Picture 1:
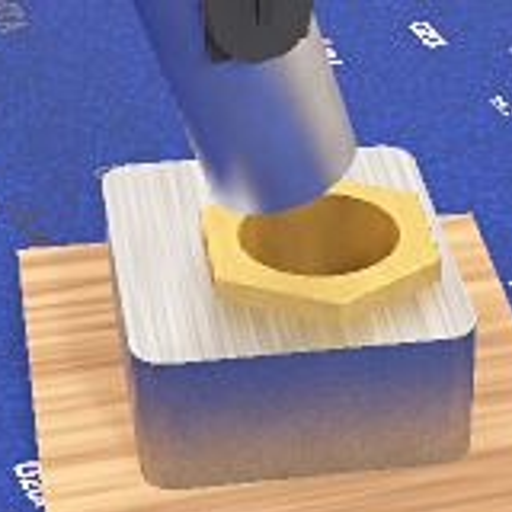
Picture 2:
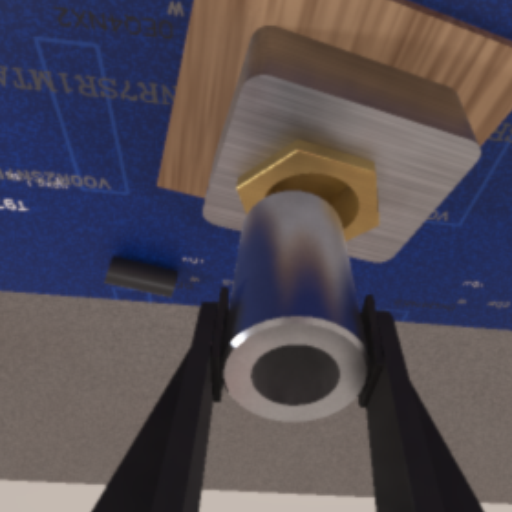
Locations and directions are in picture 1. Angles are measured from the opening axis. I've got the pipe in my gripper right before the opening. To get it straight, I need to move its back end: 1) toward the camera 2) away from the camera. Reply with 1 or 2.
2
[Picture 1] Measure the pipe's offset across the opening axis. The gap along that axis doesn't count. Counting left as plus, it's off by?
8.6 mm
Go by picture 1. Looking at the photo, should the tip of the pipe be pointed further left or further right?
It should be pointed further left.
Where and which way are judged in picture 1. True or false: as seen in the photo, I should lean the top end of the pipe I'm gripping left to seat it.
False
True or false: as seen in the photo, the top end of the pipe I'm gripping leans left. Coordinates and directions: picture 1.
True
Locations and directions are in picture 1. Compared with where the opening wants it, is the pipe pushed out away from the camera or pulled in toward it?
Pulled in
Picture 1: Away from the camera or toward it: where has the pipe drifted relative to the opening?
Toward it
